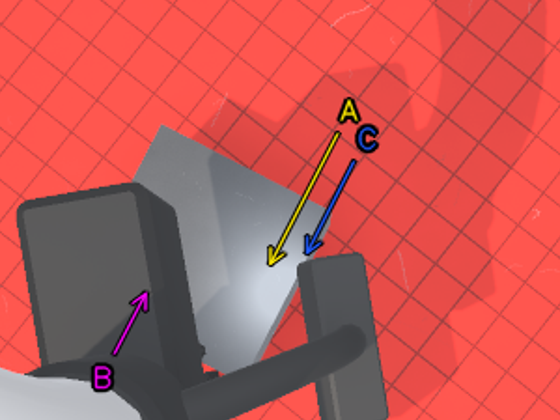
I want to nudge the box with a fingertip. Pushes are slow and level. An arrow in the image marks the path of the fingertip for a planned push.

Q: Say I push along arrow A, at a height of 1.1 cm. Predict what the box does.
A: It slides, and turns clockwise by about 35° (seen from above).
